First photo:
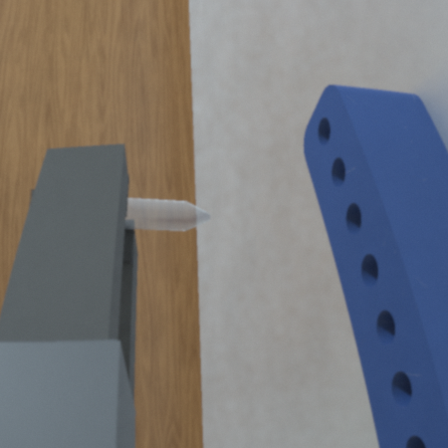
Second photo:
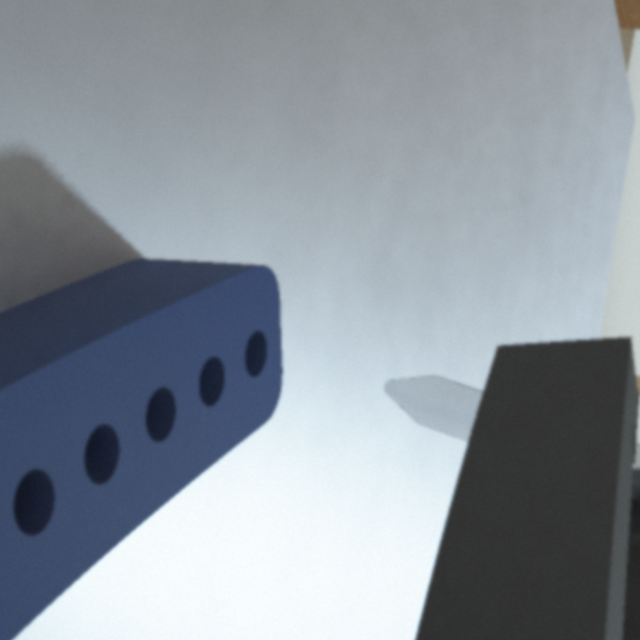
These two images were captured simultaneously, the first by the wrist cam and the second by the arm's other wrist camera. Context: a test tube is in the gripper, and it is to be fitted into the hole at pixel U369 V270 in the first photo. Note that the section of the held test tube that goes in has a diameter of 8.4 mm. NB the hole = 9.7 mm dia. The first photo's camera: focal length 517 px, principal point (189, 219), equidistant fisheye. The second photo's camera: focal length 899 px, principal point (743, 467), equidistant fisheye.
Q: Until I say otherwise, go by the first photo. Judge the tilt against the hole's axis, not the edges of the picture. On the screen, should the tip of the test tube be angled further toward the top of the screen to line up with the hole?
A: Yes

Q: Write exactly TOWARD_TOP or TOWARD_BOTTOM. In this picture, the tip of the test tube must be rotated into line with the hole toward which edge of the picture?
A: TOWARD_TOP

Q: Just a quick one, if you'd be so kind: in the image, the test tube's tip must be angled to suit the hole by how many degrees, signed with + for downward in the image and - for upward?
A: -2.2°

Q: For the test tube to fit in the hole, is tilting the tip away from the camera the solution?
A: No

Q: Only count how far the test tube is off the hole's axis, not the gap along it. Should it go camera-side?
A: Yes.

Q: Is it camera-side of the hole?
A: No.

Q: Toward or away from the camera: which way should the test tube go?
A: Toward the camera

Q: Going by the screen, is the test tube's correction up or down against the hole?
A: The correction is down on the screen.
